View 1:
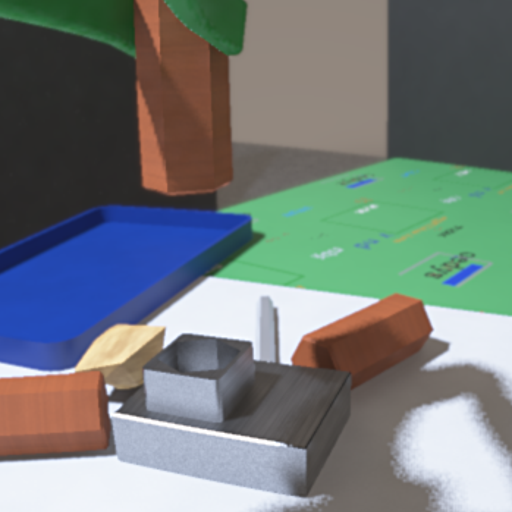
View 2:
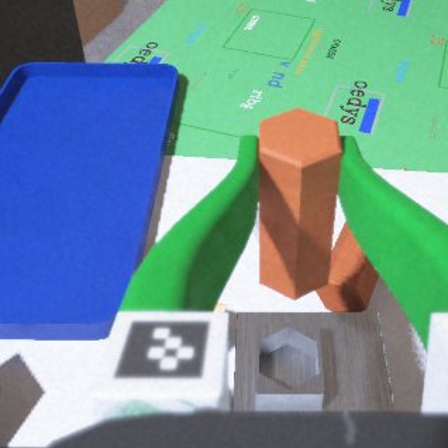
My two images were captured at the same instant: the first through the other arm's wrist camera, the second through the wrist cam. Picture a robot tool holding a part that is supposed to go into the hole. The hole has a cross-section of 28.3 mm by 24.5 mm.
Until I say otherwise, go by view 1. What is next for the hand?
It's lined up and straight, so push it straight in.
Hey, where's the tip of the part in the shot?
(188, 186)
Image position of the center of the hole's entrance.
(199, 354)
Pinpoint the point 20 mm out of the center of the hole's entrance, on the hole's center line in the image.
(195, 298)
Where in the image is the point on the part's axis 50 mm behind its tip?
(181, 23)
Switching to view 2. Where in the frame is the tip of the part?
(293, 269)
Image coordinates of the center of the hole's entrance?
(288, 357)
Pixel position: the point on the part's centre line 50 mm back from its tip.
(298, 166)
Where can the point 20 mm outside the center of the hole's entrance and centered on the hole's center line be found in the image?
(290, 329)
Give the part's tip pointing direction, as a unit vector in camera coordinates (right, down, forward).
[-0.01, 0.81, 0.59]
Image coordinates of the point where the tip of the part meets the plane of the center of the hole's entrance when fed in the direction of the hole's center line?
(288, 357)
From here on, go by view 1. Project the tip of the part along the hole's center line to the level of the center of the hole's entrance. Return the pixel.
(199, 354)
